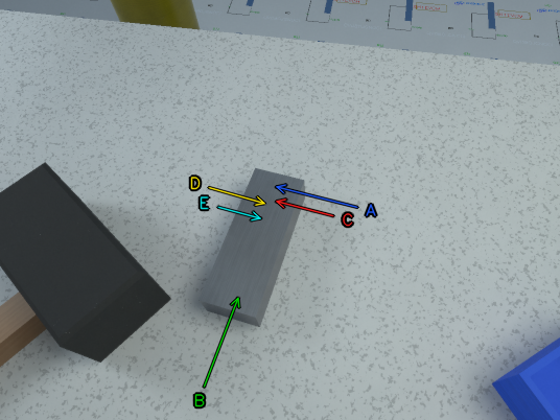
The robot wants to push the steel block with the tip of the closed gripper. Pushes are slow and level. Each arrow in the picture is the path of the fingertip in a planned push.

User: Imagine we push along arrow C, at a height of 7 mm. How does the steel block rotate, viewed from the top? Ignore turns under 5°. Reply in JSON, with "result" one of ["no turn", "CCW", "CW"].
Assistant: {"result": "CCW"}
